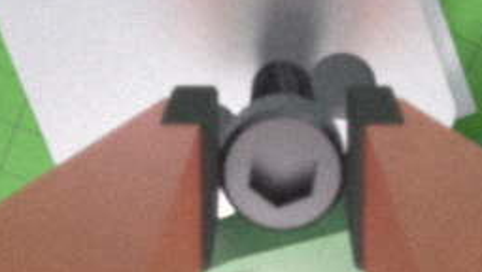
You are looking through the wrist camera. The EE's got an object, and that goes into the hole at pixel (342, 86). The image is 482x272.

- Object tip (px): [282, 90]
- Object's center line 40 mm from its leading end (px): [282, 157]
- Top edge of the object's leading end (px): [282, 59]
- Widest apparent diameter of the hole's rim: 70 px
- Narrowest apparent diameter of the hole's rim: 67 px
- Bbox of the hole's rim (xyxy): [307, 52, 376, 120]
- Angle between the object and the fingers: 0°
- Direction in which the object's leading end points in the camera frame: [0.00, -0.19, 0.98]
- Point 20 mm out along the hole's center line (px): [346, 113]

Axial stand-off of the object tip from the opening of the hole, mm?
Unclear when looking along the axis: about 0 to 21 mm. A look from the side would help.
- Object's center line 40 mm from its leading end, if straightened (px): [278, 153]
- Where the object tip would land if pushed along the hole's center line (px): [283, 82]

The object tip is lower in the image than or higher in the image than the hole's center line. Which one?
Higher

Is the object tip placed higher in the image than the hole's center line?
Yes

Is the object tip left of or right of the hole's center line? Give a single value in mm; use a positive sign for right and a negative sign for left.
-11
